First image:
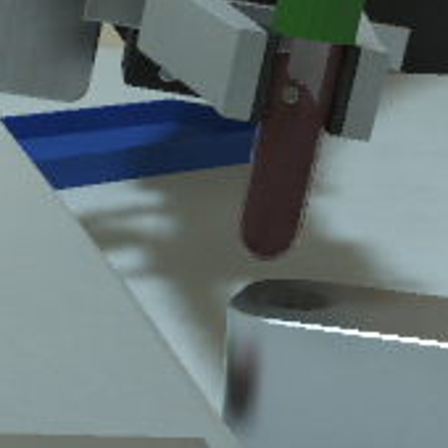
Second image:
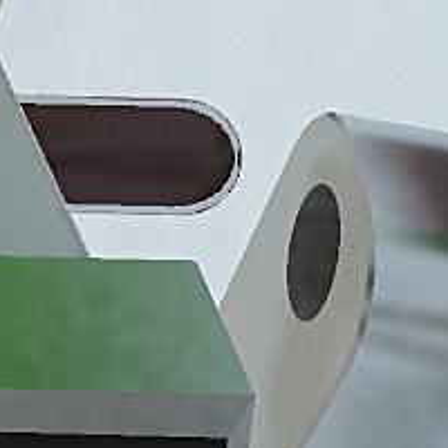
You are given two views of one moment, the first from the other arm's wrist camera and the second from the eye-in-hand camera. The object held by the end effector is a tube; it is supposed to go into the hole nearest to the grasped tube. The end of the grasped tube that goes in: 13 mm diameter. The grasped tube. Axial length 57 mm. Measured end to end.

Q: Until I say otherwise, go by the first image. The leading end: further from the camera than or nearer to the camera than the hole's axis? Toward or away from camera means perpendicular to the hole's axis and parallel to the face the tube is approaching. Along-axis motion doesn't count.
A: nearer
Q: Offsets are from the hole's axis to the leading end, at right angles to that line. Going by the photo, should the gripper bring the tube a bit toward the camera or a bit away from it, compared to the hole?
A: A bit away from the camera, 4.6 mm.
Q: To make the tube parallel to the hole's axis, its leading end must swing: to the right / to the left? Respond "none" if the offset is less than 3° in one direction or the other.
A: right
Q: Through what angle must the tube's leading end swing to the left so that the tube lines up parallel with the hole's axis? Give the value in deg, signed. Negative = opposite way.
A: -9
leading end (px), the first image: [261, 259]
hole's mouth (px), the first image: [296, 299]
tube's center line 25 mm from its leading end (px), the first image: [288, 140]
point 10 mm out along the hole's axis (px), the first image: [299, 253]
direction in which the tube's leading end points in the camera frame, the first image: [-0.15, 0.95, 0.26]
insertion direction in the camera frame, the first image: [0.01, 0.97, 0.24]
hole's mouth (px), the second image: [312, 252]
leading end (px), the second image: [239, 158]
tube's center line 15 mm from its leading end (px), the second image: [103, 155]
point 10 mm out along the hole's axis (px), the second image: [223, 237]
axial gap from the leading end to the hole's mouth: 9.4 mm
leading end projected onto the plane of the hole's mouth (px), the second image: [323, 172]
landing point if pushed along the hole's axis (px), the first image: [258, 303]
